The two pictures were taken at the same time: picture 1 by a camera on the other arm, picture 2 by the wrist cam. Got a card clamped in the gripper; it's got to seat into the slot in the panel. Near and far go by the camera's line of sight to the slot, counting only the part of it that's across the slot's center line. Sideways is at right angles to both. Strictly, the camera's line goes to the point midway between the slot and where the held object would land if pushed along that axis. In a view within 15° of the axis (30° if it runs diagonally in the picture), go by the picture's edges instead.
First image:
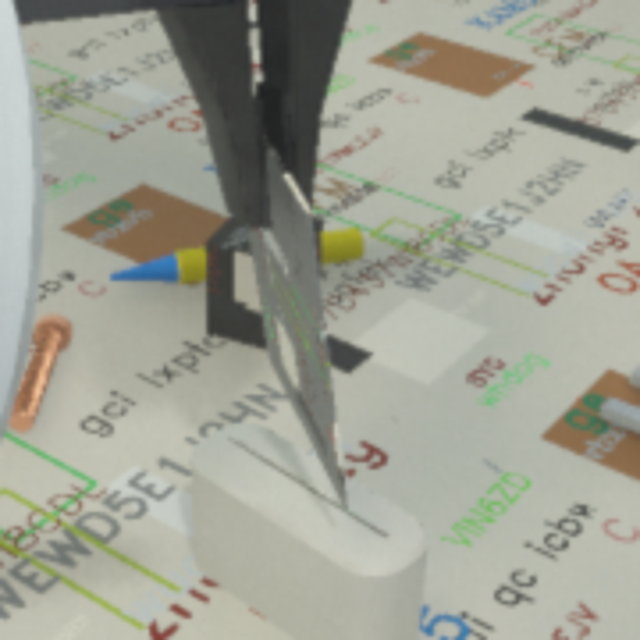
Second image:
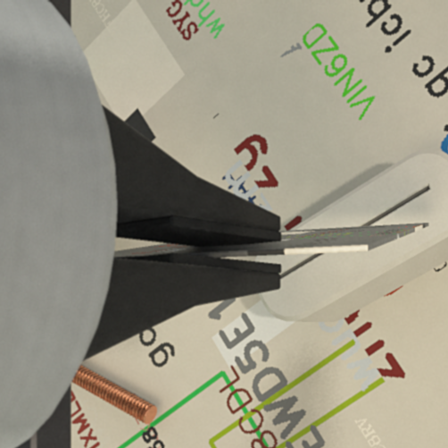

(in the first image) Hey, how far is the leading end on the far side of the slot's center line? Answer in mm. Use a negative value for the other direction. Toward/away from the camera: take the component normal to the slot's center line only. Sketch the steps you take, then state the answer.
The first image: leading end at (306, 430), slot at (304, 484)
The second image: leading end at (326, 229), slot at (345, 237)
Let g be the gap along the axis, d the offset away from the first image's camera, and s the offset to the right in the first image
s ≈ 0.1 mm
In the first image it looks 13.0 mm out along the axis: 0.76 g + 0.65 d = 13.0
In the second image it looks 5.6 mm out along the axis: 0.33 g + 0.94 d + 0.01 s = 5.6
Solving: g = 17.2 mm, d = -0.1 mm
Answer: -0.1

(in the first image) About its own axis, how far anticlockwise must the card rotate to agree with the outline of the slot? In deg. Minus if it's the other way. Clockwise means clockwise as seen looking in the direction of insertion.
+28

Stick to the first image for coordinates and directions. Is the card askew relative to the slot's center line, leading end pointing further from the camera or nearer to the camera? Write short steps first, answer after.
Leading end at (306, 430)
50 mm back along its center line: (283, 274)
If it were straight, that would be at (313, 253)
The difference has a component of 17.9 px nearer to the camera
At about 2.36 px/mm, that's 17.9 / 2.36 = 7.6 mm
Its rear end leans asin(7.6 / 50) = 9° that way, so its leading end points further from the camera
Answer: Further

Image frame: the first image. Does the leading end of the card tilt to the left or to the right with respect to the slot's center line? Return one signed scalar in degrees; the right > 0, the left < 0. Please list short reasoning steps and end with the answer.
Leading end at (306, 430)
50 mm back along its center line: (283, 274)
If it were straight, that would be at (313, 253)
The difference has a component of 28.5 px to the left
At about 4.54 px/mm, that's 28.5 / 4.54 = 6.3 mm
Its rear end leans asin(6.3 / 50) = 7° that way, so its leading end points to the right
Answer: +7
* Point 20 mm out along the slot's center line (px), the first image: (306, 421)
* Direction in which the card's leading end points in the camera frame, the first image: [0.11, 0.69, 0.72]
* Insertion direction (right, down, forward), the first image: [-0.02, 0.79, 0.61]
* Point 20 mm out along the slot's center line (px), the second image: (322, 228)
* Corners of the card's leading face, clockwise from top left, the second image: (237, 233), (423, 222), (423, 226), (237, 236)
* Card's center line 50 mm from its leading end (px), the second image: (268, 241)
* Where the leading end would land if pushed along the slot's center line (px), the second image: (345, 237)
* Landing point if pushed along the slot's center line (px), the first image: (304, 484)

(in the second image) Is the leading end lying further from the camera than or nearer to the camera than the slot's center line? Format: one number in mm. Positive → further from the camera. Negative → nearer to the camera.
-0.1
